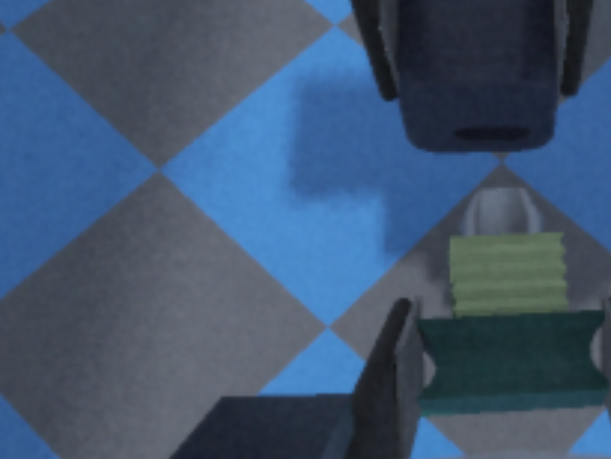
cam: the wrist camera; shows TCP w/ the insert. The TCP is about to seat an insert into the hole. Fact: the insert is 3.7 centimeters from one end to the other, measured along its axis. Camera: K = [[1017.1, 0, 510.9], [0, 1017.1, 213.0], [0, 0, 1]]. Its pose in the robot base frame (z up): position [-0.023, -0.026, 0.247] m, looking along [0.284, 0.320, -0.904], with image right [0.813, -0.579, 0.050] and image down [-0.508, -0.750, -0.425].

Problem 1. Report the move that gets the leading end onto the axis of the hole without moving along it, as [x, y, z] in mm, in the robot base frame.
[0.1, 1.6, -12.5]
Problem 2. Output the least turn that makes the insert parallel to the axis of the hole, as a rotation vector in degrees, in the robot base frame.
[0, 0, -2]
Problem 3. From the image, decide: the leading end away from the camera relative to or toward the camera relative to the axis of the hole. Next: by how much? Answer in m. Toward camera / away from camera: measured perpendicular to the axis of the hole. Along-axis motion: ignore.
Toward, 0.013 m
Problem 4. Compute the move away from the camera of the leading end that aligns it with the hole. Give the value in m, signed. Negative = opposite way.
0.013
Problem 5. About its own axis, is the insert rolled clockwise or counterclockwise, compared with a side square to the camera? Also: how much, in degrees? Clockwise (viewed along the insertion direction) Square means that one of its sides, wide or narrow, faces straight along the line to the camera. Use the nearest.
Clockwise, 4.0 degrees
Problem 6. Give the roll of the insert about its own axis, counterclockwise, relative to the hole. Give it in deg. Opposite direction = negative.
-3.3
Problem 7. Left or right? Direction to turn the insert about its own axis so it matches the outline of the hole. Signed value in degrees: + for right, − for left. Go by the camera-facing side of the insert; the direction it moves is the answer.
-3.3
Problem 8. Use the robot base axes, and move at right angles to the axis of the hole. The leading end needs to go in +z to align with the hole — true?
No
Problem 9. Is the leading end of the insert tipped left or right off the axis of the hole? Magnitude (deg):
Left, 2.3 degrees
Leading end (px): (500, 192)
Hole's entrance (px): (491, 136)
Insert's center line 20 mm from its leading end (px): (507, 302)
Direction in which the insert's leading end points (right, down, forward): [-0.06, -0.95, 0.31]
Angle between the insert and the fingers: 63.4 degrees
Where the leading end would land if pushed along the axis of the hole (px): (498, 109)
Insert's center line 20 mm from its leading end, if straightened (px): (502, 302)
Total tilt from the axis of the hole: 2.3 degrees
